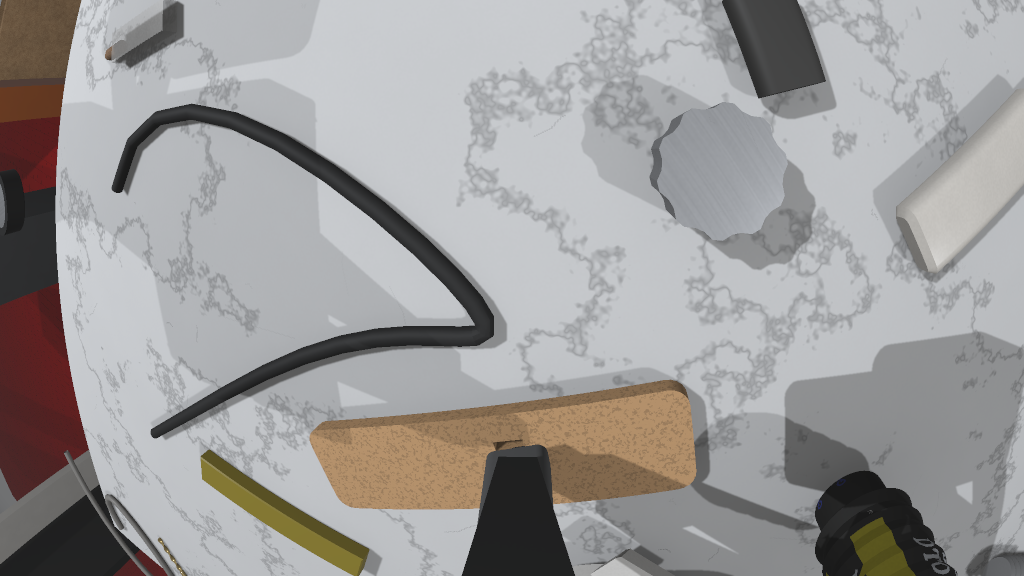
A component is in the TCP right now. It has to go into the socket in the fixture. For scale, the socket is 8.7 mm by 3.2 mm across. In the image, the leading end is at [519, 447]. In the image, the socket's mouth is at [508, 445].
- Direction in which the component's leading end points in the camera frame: [0.02, -0.26, 0.96]
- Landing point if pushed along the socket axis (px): [520, 444]
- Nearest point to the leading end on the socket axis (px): [507, 449]

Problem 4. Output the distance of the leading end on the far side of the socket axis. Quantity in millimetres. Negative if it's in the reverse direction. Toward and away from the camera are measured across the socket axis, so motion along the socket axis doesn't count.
-1.7

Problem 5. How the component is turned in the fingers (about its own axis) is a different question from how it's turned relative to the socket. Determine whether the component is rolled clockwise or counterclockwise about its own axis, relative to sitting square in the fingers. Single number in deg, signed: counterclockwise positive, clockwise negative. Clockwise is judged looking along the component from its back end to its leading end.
+13

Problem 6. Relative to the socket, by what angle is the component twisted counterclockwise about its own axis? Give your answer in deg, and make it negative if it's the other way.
-3

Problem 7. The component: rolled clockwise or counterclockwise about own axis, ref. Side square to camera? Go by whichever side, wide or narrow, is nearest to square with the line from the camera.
Counterclockwise

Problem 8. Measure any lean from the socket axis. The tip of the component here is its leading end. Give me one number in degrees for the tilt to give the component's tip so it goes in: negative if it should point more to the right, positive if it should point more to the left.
-9°

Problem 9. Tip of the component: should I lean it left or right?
Right.

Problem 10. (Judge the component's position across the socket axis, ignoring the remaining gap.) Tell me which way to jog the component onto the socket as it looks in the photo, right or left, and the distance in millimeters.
Left, 2.9 millimeters

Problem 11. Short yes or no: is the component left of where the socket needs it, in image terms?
No
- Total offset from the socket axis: 3.4 mm
